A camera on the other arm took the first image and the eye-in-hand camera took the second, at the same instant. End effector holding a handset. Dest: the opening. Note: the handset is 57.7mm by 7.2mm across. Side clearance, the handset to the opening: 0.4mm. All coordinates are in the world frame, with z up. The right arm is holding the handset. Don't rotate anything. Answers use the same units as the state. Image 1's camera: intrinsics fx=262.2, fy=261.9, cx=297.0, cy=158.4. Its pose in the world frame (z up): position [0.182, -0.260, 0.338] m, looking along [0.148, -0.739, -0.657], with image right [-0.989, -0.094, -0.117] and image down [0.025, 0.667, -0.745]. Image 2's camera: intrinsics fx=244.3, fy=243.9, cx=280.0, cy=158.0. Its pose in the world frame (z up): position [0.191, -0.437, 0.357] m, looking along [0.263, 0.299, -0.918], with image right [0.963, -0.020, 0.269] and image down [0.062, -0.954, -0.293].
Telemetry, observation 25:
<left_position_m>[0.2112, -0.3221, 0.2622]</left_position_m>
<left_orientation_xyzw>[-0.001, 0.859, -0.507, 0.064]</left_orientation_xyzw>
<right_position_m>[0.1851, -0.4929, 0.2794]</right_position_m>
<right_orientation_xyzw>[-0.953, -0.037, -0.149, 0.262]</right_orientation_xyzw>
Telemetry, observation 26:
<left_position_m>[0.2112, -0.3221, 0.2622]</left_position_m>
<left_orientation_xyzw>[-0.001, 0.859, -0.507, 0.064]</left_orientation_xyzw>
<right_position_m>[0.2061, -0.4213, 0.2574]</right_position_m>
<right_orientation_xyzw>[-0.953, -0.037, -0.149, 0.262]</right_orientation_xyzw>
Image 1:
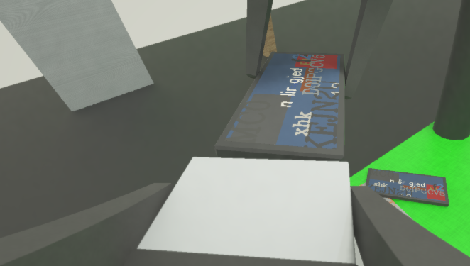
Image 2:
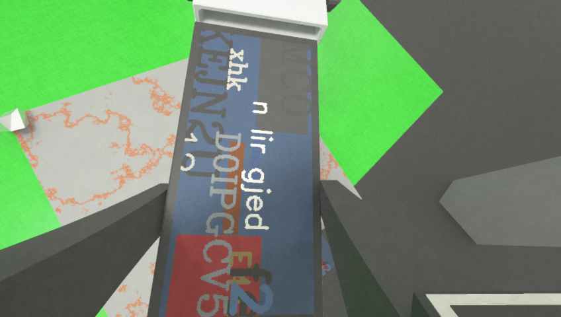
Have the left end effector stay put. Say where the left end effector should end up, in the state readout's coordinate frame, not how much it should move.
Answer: [0.2112, -0.3221, 0.2622]
